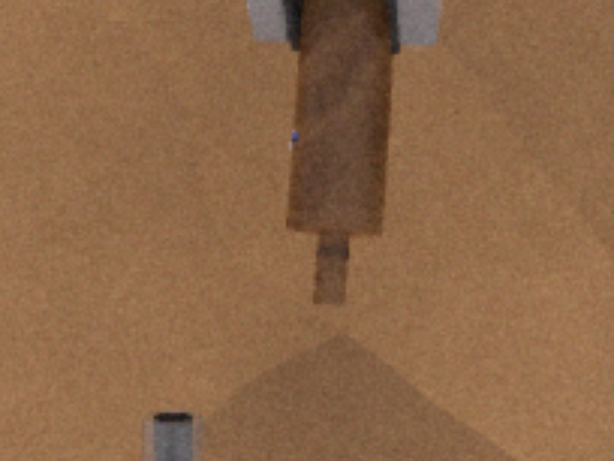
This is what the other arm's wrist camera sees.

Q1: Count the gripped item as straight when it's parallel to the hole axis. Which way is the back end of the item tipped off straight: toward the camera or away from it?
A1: The back end is tipped away from the camera.
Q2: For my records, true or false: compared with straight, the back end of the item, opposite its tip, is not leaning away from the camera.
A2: False
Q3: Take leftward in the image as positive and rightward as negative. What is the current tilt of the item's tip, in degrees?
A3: 4°
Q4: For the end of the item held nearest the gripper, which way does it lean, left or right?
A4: right
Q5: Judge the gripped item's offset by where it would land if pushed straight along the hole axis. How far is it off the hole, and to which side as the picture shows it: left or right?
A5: 19.5 mm to the right
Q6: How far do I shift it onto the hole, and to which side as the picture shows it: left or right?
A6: 19.5 mm to the left
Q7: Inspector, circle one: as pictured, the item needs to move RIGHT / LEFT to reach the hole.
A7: Left
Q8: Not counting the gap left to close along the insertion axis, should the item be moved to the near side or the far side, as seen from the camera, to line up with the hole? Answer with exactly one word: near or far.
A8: near
